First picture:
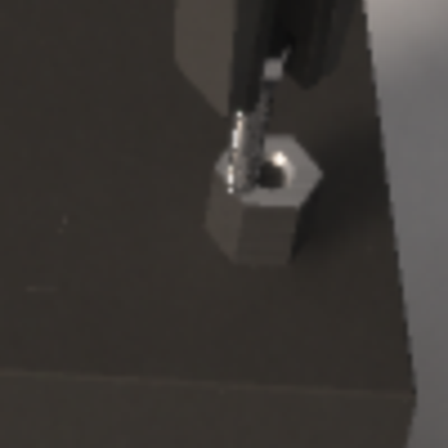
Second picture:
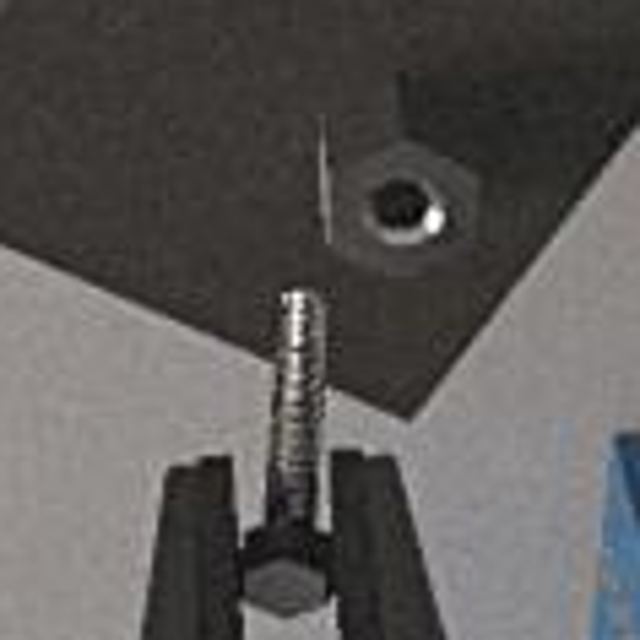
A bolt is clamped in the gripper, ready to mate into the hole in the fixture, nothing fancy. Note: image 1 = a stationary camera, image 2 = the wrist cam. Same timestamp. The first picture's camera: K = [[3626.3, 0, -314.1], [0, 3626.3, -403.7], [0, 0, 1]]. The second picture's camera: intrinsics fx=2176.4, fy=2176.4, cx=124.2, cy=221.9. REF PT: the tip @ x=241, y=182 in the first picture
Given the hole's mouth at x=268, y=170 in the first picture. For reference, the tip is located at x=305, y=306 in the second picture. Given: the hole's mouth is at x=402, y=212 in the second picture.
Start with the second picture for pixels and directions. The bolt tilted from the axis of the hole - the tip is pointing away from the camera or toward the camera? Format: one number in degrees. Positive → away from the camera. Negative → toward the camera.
-5

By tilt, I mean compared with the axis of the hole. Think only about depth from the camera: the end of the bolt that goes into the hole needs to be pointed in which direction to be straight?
Away from the camera

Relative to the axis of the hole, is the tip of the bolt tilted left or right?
Right

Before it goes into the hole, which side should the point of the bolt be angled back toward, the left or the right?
It should be angled back toward the left.

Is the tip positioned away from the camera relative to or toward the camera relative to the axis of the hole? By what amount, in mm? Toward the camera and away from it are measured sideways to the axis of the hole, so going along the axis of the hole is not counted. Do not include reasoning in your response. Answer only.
Away, 3.7 mm

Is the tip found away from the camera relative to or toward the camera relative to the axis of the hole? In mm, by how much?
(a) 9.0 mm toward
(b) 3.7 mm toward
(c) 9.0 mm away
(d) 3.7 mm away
d
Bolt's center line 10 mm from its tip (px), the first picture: x=249, y=133
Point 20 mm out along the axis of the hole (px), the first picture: x=289, y=57
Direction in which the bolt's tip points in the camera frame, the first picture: [0.01, 0.70, 0.72]
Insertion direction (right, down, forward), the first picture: [-0.02, 0.78, 0.62]
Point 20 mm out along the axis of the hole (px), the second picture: x=425, y=367
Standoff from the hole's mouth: 6.1 mm
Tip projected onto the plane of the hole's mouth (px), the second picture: x=301, y=261
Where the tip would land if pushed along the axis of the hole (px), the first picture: x=235, y=215

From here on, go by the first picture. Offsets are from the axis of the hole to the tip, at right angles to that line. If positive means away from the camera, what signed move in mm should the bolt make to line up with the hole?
+8.6 mm

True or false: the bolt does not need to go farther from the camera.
False
